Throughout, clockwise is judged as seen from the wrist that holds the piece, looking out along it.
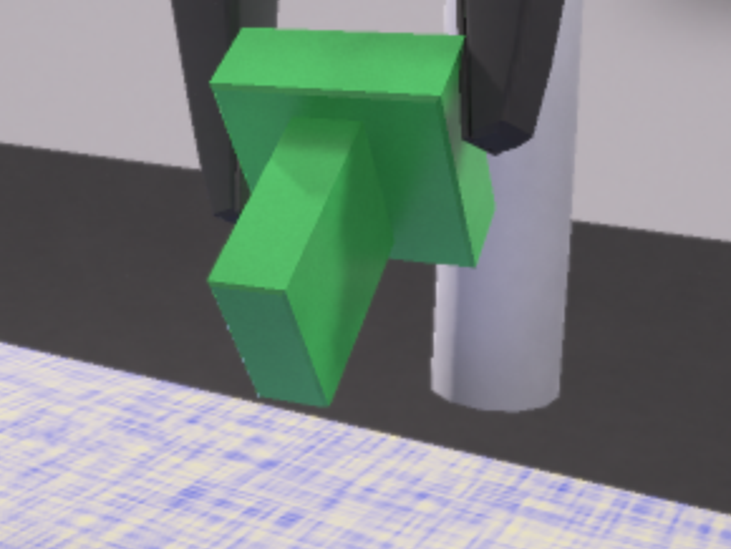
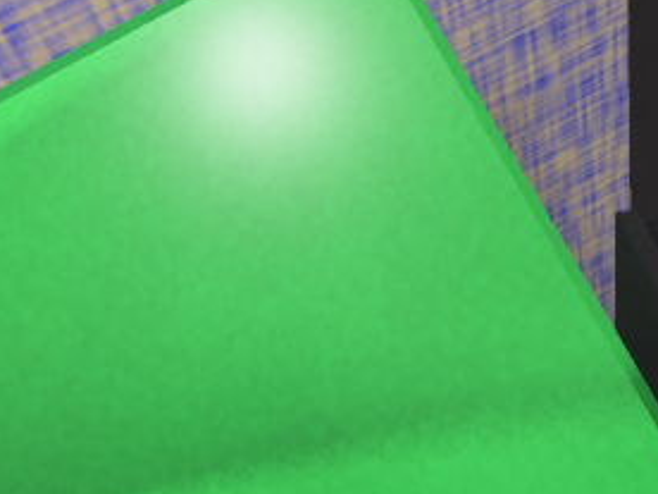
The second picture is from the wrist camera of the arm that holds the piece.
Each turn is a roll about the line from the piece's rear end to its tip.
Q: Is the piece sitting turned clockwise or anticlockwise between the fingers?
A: Anticlockwise
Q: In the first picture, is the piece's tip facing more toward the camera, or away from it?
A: Toward
